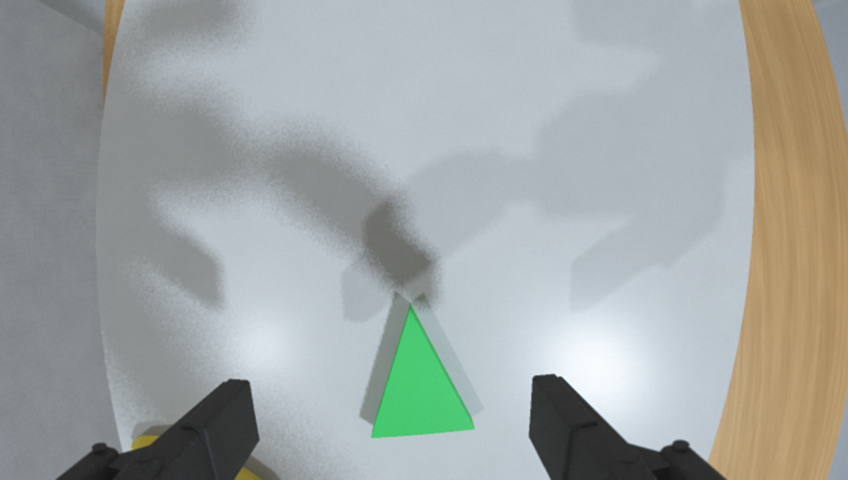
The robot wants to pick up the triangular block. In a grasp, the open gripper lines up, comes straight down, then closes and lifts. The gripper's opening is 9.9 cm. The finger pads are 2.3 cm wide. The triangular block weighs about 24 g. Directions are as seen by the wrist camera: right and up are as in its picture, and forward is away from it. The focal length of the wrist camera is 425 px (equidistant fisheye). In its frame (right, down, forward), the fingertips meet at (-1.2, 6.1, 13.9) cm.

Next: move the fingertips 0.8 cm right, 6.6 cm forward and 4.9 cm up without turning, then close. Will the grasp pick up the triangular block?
No.
